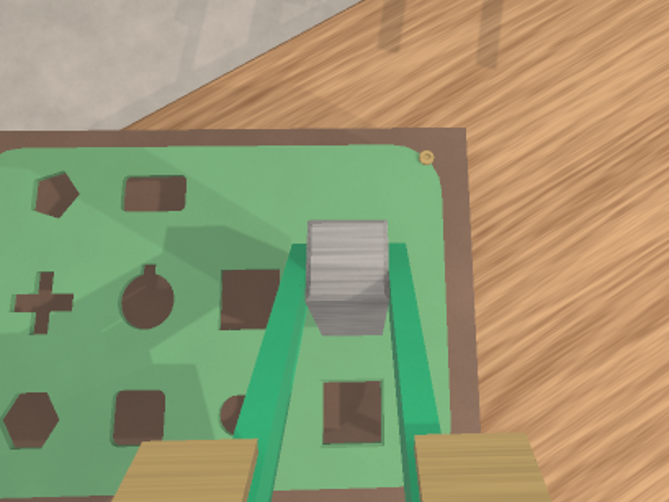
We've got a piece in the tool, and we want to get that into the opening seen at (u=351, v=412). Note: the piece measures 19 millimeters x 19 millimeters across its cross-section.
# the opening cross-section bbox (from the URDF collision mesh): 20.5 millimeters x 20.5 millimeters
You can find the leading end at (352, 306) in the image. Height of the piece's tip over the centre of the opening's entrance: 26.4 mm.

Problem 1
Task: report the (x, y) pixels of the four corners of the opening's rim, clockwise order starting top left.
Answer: (322, 382), (380, 381), (381, 443), (322, 445)
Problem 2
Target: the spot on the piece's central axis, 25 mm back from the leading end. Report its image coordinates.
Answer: (351, 291)
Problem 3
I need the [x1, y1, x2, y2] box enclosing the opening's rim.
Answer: [322, 381, 381, 445]
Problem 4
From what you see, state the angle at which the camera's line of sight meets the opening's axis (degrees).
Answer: 8
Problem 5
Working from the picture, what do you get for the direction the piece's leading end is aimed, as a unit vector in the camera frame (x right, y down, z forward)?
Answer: [-0.04, 0.39, 0.92]
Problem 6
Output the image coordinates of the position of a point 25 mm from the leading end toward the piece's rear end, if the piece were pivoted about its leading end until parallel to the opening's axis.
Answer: (350, 305)
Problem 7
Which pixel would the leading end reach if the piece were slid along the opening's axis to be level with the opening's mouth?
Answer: (354, 306)
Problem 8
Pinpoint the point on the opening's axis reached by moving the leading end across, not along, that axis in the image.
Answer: (349, 425)
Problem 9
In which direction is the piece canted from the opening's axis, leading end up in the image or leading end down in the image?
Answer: Down
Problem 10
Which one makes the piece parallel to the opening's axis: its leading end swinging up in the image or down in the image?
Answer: Up
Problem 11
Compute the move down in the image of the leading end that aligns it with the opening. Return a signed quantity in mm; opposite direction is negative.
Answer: 36.3
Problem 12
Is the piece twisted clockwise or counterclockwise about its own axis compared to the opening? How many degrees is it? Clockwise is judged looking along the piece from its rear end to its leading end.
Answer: 0°
